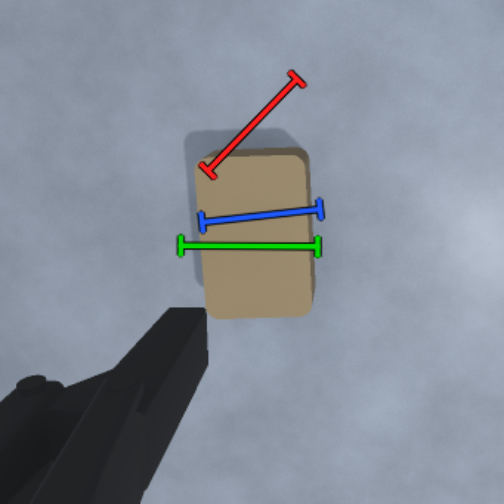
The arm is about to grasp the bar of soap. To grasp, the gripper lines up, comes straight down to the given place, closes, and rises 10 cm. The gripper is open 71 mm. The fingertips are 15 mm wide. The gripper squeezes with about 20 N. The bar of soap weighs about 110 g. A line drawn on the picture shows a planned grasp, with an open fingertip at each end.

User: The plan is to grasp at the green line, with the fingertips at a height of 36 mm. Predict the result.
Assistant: The fingers miss it, and close on air.
